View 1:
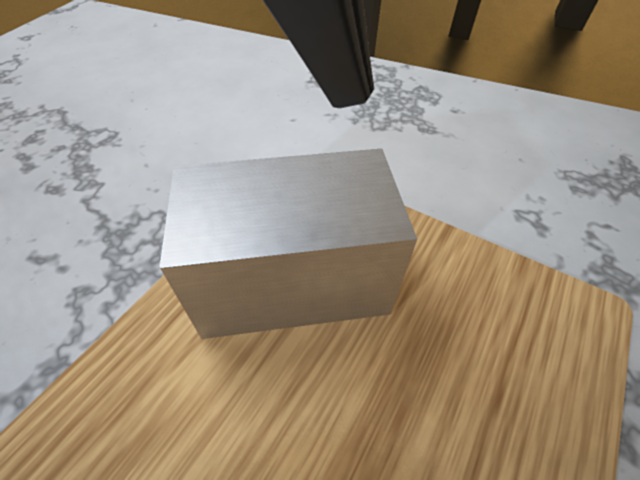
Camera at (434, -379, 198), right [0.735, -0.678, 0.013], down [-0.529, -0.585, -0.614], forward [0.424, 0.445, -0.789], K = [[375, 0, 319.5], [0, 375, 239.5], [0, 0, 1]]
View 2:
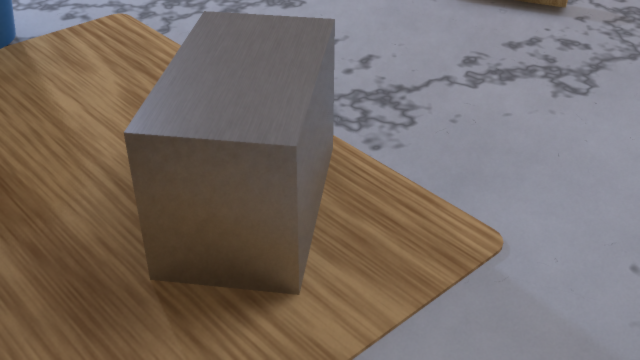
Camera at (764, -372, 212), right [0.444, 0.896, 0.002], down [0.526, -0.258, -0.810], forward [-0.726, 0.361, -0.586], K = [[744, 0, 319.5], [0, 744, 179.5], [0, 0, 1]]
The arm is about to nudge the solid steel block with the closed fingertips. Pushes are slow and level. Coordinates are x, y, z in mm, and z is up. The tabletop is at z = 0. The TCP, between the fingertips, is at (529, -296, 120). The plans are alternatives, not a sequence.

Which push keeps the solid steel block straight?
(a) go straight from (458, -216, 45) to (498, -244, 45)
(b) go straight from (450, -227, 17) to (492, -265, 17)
(b)
